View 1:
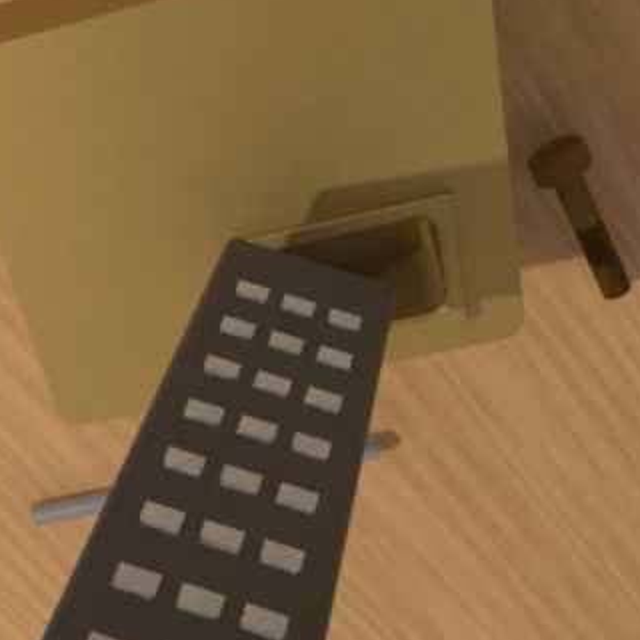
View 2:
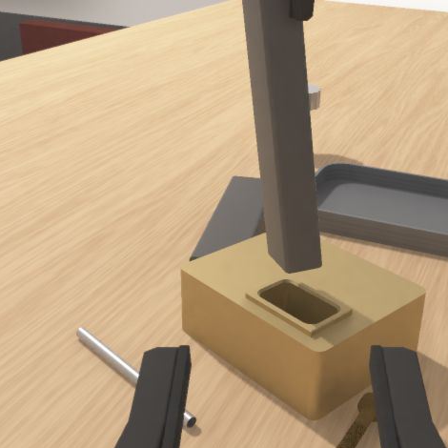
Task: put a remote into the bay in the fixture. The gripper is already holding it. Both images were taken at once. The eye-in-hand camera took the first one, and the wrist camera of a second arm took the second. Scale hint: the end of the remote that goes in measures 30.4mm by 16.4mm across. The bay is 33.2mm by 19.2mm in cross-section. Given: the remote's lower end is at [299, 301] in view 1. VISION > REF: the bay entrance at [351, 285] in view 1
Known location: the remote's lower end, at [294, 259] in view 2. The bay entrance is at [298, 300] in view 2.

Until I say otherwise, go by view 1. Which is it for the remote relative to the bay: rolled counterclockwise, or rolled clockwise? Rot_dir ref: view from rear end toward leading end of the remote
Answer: clockwise

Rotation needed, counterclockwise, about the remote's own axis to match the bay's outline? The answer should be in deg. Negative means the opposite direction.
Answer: 27

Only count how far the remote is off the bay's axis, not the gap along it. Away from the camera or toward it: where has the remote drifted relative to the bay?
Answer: Toward it

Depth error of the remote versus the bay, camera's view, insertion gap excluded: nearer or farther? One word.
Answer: nearer

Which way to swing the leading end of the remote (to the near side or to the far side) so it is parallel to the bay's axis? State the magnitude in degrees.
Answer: 0°

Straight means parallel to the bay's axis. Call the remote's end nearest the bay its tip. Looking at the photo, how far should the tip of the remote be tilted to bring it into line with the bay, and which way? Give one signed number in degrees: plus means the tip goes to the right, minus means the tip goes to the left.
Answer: -11°

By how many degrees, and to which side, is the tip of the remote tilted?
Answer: 11° to the right
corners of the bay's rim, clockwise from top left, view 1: [251, 257], [436, 215], [449, 312], [272, 349]
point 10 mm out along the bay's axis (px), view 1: [355, 309]
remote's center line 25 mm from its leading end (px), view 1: [275, 375]
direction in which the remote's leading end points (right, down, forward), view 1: [0.25, -0.60, 0.76]
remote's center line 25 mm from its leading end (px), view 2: [289, 204]
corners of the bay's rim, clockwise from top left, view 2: [256, 292], [287, 278], [341, 308], [311, 325]
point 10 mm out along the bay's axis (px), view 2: [299, 280]
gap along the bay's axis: 14.3 mm
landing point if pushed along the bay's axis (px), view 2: [292, 288]
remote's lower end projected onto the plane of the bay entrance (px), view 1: [296, 268]
